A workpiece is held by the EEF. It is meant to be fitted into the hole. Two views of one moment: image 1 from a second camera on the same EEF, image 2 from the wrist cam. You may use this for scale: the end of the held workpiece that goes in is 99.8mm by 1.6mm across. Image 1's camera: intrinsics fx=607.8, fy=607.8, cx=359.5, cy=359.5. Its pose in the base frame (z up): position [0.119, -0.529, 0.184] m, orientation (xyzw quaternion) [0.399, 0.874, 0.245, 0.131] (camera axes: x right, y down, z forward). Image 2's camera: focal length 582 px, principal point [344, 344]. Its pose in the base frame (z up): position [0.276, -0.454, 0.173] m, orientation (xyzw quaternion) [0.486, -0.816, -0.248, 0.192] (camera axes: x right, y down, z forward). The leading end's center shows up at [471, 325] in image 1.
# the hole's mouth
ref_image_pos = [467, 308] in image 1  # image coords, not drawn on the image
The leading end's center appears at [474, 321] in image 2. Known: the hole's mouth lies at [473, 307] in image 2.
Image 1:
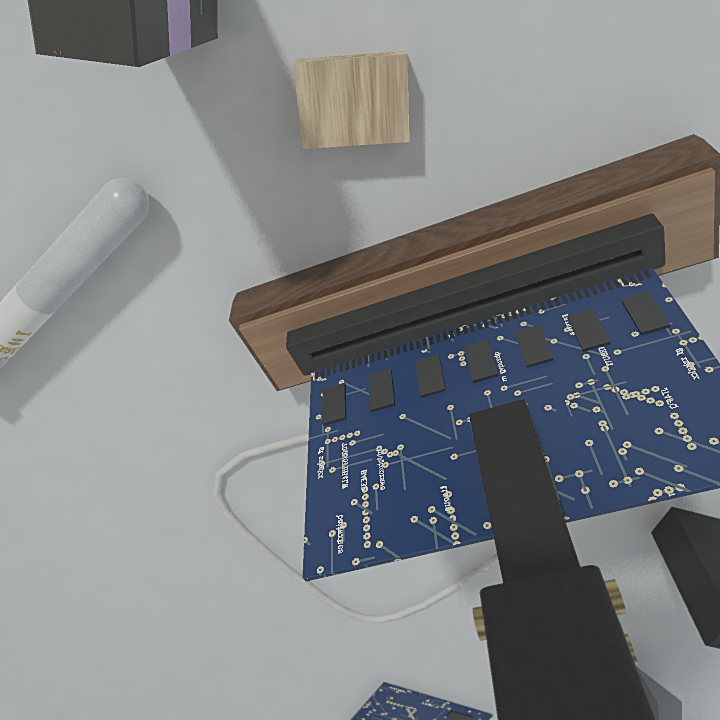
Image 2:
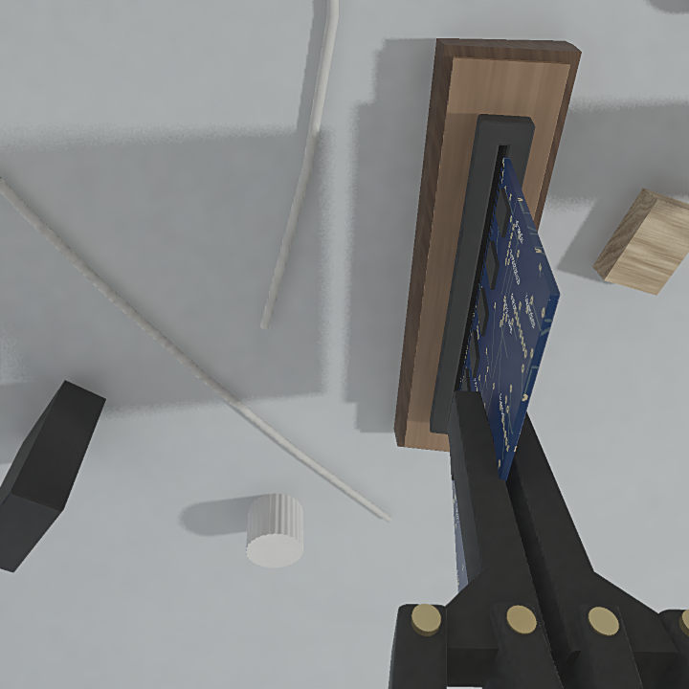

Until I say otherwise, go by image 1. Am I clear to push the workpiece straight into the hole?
Yes. It's lined up and straight, so guide it straight in.
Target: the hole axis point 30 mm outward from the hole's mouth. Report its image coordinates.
[486, 379]
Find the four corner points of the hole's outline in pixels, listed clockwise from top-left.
[316, 352], [635, 252], [635, 259], [319, 357]
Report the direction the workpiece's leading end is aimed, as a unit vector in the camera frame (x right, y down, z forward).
[-0.03, -0.67, 0.74]
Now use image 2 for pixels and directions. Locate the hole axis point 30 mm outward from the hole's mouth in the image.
[479, 366]
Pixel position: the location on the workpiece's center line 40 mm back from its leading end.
[486, 410]
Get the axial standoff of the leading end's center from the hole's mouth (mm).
7.8 mm
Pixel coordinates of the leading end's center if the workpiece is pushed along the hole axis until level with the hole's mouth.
[473, 307]
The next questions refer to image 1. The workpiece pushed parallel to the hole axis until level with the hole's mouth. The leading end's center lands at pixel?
[467, 308]
